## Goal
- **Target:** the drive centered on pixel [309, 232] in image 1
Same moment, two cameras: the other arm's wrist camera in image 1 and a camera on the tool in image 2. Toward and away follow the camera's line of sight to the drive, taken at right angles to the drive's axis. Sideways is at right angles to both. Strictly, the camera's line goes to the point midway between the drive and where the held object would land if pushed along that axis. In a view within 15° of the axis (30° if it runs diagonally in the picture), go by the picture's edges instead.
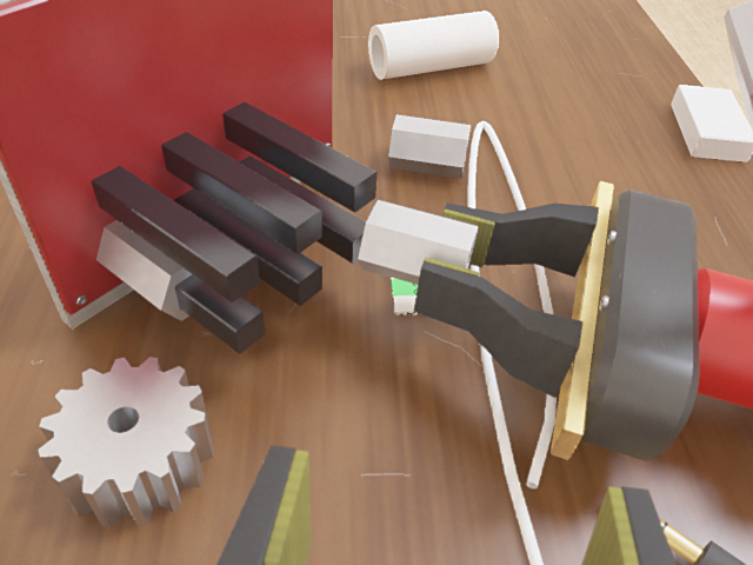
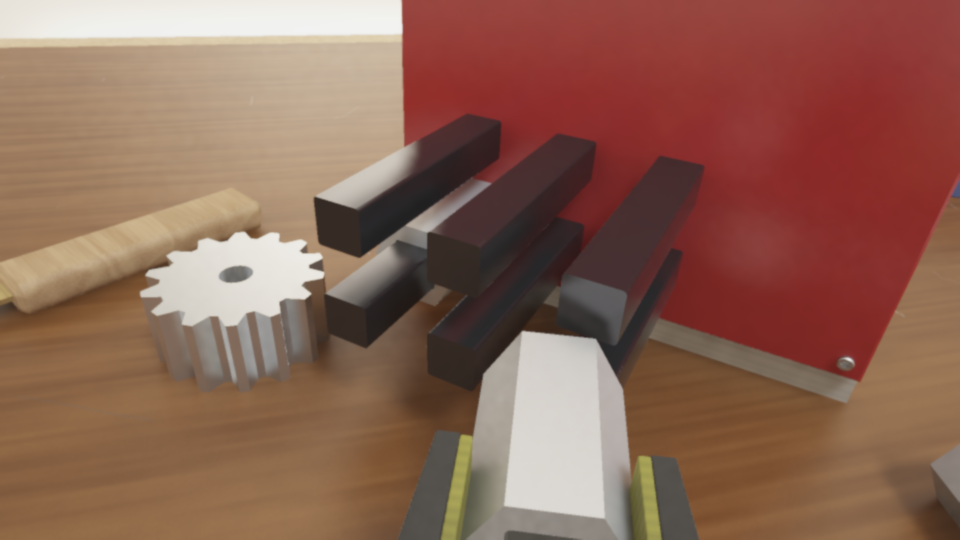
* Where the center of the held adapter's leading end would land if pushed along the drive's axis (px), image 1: (358, 228)
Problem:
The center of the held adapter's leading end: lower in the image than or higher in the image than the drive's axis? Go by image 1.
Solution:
Higher
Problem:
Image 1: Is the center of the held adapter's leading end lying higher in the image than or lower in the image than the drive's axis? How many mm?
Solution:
Higher, 10.4 mm
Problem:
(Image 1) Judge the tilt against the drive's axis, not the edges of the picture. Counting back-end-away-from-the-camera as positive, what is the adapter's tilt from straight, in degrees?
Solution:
15.4 degrees
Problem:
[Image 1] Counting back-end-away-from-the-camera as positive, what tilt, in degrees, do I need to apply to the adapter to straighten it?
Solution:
-15.4 degrees
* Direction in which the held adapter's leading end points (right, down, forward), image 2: [0.12, -0.55, 0.83]
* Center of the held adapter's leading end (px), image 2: (552, 380)
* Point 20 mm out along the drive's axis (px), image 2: (398, 313)
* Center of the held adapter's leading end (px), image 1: (369, 235)
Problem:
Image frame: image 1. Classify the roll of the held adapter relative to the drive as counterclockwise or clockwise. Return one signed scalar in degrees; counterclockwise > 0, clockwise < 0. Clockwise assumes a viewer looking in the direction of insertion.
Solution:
0.0
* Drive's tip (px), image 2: (452, 265)
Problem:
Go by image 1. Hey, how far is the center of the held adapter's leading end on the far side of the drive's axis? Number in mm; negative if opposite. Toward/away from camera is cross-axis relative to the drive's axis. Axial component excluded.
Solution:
28.9
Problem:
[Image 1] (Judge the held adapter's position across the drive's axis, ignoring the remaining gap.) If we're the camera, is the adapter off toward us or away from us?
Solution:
away from us
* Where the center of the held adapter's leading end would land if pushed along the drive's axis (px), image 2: (563, 364)
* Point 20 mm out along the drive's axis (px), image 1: (353, 259)
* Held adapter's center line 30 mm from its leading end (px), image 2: (547, 510)
